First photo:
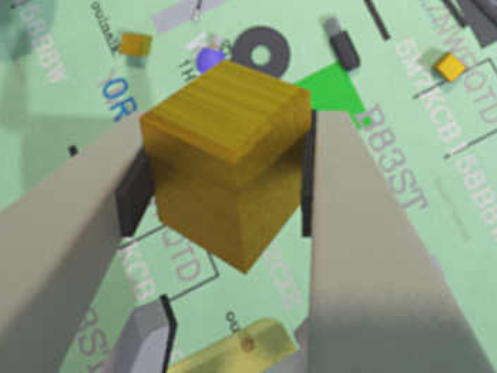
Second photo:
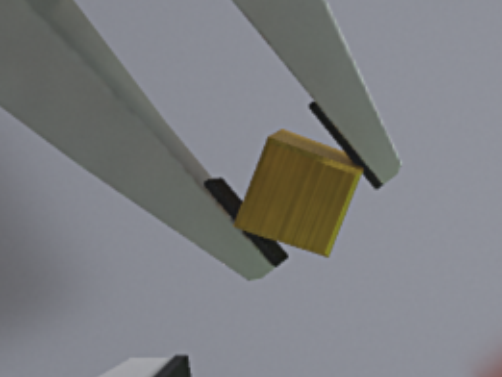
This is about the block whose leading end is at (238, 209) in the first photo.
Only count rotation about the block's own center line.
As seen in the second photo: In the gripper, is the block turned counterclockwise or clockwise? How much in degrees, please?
30.6° counterclockwise

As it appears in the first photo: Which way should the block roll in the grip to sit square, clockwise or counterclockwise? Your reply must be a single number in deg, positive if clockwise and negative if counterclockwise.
-30.6

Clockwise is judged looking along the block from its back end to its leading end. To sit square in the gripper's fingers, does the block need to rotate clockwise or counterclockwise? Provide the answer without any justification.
Counterclockwise

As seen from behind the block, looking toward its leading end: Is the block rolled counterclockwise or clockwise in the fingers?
Clockwise
